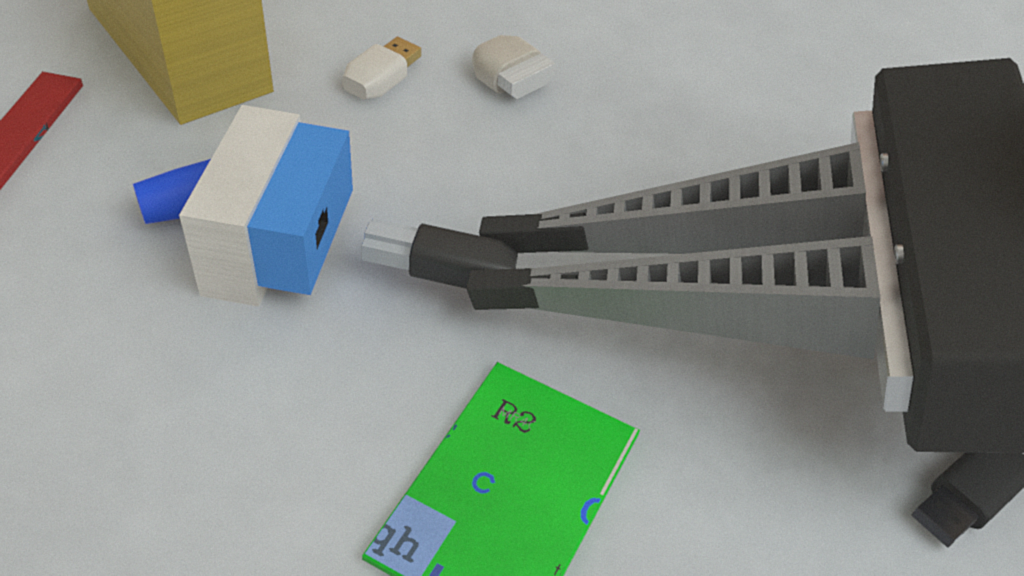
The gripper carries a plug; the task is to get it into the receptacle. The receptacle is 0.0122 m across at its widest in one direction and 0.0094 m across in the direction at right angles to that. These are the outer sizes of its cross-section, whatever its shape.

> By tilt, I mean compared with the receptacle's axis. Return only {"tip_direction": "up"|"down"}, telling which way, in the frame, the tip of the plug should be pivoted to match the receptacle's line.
{"tip_direction": "down"}
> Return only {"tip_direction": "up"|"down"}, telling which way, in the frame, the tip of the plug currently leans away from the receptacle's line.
{"tip_direction": "up"}
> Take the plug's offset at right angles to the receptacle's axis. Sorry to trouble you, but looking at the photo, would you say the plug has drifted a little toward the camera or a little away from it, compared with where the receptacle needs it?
away
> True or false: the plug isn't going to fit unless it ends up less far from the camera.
True
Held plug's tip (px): (366, 238)
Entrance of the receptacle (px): (322, 228)
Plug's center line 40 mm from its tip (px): (494, 267)
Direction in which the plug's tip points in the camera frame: [-0.98, -0.21, 0.05]
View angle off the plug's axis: 78.0°
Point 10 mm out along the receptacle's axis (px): (354, 233)
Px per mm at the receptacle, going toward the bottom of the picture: 3.4
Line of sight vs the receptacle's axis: 75.7°
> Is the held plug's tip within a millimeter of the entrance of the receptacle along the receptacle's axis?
No
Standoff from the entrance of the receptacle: 12.4 mm
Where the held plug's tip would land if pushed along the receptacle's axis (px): (327, 232)
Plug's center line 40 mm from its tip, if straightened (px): (496, 261)
